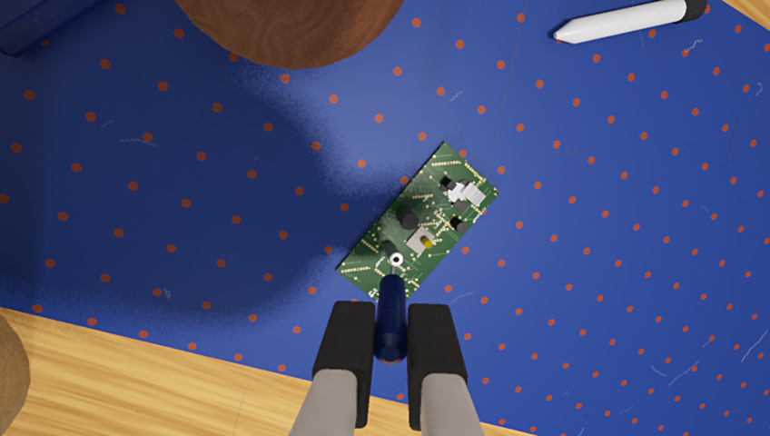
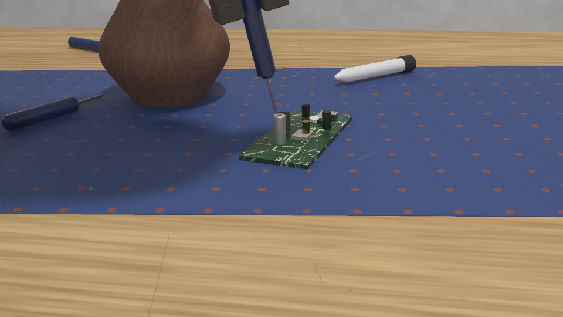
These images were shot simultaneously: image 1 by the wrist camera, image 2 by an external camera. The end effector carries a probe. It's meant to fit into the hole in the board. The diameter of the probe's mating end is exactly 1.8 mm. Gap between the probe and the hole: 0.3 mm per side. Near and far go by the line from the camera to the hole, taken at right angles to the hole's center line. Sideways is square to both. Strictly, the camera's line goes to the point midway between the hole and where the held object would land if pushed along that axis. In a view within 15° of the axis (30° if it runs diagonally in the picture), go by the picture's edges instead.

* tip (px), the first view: [392, 265]
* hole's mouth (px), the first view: [396, 259]
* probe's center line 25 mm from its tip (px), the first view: [392, 292]
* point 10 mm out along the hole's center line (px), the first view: [402, 269]
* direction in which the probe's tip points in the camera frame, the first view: [0.03, -0.24, 0.97]
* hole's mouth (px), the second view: [279, 115]
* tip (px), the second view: [277, 113]
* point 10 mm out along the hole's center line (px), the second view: [278, 93]
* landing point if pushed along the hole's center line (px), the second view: [277, 116]
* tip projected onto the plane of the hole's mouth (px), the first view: [392, 263]
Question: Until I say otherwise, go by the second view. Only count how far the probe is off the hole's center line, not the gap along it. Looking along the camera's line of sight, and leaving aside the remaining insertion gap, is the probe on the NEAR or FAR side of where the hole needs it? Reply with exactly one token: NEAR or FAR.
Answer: NEAR
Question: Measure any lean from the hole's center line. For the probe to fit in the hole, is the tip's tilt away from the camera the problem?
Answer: Yes
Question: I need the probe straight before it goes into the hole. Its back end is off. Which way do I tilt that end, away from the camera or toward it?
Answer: Away from the camera.
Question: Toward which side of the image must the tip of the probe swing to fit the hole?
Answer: Left
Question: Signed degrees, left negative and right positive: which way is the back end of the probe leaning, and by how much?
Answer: -11.7°
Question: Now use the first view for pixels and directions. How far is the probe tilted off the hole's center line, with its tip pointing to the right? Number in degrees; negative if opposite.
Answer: 10.4
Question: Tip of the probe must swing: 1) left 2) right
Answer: 1
